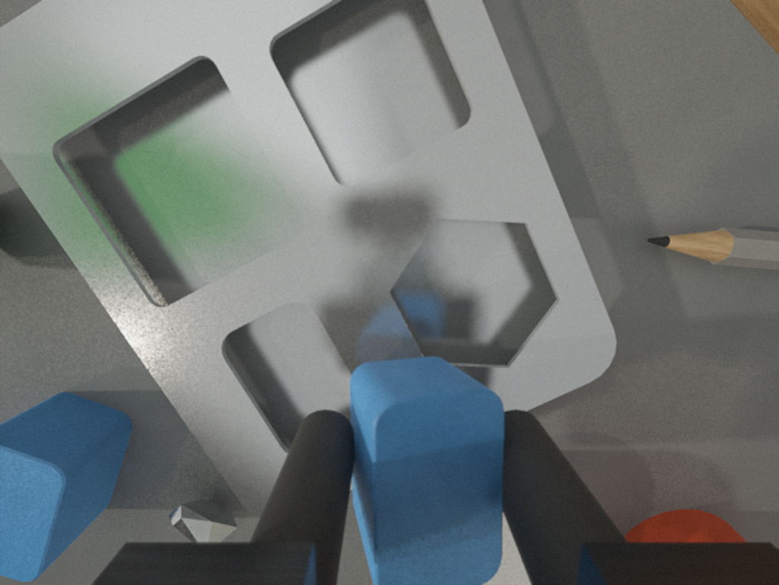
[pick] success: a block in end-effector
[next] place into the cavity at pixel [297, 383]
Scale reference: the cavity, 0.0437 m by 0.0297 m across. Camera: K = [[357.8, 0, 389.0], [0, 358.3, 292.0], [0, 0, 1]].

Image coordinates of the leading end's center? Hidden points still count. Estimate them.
(402, 435)
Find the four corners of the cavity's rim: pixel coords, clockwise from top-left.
(212, 341), (304, 293), (379, 423), (291, 463)
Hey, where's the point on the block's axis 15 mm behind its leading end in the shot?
(422, 467)
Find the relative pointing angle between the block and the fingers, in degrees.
16.6
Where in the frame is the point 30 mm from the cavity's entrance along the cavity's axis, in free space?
(261, 449)
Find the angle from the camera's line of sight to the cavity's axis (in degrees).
29.3
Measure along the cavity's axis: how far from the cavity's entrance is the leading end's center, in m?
0.0114 m
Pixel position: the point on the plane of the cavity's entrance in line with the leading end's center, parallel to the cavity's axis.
(400, 412)
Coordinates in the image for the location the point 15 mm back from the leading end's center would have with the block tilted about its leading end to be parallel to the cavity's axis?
(404, 476)
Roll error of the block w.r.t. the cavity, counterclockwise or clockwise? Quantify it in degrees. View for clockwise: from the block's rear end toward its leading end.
27.2 degrees clockwise
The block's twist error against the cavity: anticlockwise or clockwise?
The twist error is clockwise.
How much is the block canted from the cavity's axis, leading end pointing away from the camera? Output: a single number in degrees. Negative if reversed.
10.1
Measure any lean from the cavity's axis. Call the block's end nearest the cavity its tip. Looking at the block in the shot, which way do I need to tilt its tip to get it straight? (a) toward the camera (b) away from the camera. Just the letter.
a
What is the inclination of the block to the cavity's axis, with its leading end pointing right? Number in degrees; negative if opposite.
-13.3
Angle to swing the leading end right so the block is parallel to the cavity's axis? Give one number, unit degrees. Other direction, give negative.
13.3
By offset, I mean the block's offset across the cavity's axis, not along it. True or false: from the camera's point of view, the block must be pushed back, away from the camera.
False
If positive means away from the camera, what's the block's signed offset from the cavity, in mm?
+2.5 mm
